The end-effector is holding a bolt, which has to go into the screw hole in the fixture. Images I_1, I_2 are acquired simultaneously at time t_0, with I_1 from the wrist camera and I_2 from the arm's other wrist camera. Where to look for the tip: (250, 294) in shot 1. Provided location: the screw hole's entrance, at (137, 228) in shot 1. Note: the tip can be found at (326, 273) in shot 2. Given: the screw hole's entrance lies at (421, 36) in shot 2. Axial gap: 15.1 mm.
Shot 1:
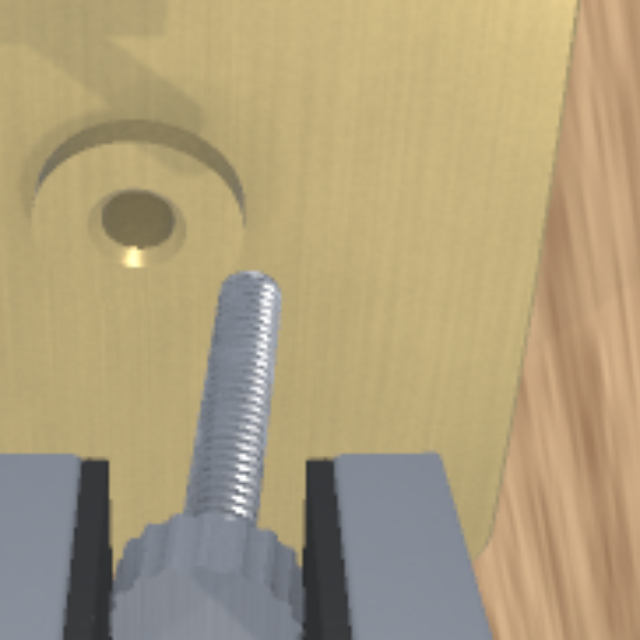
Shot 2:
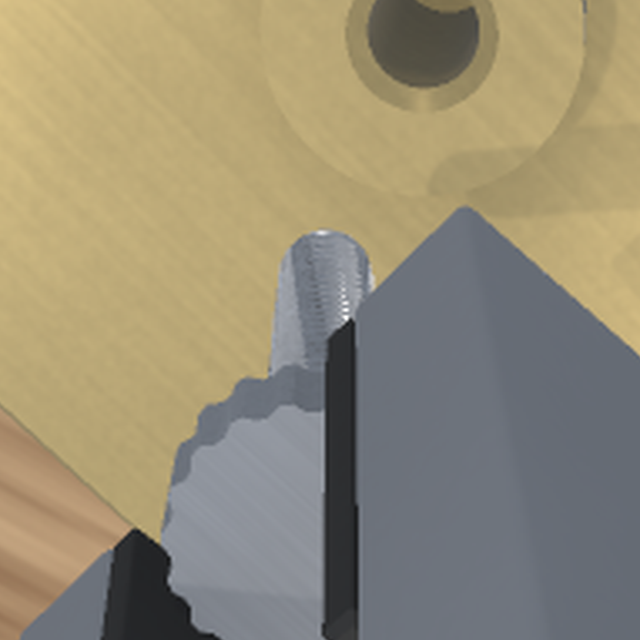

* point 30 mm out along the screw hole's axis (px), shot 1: (111, 438)
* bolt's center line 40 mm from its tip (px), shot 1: (207, 610)
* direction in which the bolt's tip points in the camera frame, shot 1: [0.10, -0.40, 0.91]
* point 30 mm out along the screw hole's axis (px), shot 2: (380, 153)
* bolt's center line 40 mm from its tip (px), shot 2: (310, 524)
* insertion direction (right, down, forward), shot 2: [0.08, -0.45, 0.89]
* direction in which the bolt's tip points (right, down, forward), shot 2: [-0.01, -0.46, 0.89]
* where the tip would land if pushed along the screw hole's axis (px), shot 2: (350, 206)
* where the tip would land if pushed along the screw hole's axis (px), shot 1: (254, 195)

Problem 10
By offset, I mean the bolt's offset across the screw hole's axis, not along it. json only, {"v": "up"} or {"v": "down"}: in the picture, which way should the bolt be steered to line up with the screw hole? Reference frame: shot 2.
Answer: {"v": "up"}

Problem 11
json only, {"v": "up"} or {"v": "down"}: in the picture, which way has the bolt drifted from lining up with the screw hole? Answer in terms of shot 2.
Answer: {"v": "down"}

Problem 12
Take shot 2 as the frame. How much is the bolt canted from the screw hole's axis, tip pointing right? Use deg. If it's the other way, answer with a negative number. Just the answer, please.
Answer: -5

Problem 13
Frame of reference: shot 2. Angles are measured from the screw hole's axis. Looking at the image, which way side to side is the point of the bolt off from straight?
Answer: Left

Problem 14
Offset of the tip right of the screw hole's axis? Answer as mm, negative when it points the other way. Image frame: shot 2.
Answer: -4.9

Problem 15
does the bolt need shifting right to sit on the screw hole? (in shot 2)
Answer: yes

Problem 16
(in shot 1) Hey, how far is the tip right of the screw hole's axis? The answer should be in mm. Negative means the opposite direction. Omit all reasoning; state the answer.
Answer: +11.4

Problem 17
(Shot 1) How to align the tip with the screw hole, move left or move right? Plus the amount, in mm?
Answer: left, 11.4 mm
